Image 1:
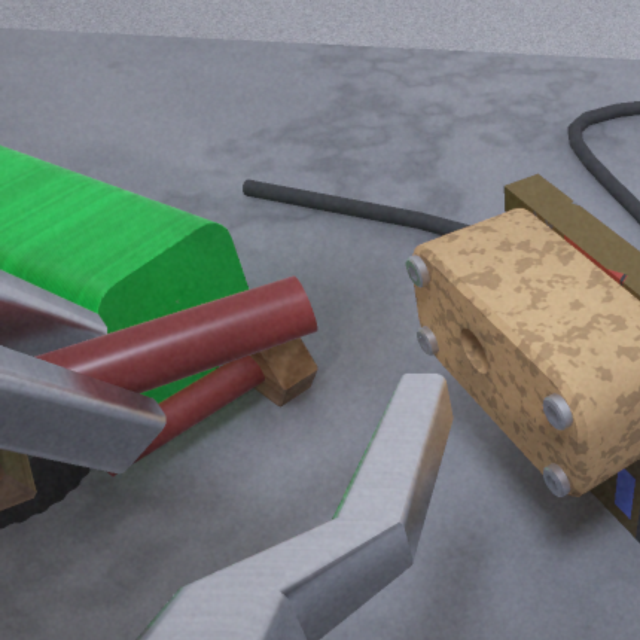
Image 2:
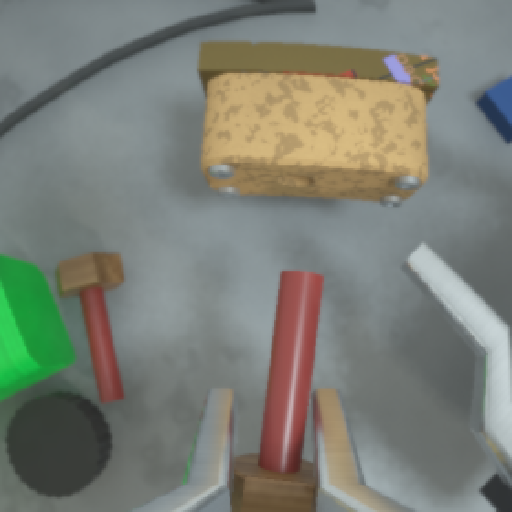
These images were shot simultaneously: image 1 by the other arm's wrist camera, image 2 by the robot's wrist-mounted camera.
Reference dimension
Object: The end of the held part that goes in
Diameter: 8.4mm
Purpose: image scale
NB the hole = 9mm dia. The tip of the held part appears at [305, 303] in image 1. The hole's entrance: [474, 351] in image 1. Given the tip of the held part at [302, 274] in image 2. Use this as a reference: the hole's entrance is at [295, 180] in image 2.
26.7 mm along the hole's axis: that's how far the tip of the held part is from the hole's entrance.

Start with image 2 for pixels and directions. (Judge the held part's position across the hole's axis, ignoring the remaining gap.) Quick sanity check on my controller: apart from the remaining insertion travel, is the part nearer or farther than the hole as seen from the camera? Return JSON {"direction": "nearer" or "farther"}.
{"direction": "nearer"}
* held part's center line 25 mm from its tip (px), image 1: [107, 369]
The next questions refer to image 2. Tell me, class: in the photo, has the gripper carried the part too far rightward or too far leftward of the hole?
It has carried it too far rightward.
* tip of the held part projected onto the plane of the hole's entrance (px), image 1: [468, 240]
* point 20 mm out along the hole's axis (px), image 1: [372, 399]
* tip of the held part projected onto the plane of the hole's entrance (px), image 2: [306, 143]
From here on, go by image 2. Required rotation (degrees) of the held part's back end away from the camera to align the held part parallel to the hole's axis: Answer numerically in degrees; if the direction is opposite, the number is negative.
0
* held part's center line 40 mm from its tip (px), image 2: [277, 479]
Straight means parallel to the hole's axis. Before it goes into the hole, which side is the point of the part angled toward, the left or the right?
It's angled toward the right.
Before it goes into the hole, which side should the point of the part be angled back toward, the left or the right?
It should be angled back toward the left.
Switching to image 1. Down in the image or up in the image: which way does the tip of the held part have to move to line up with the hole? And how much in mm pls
down, 17.3 mm
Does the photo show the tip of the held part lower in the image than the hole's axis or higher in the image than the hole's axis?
higher
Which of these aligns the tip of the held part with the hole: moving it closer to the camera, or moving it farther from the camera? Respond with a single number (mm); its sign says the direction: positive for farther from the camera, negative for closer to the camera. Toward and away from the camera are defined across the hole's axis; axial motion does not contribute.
+18.5
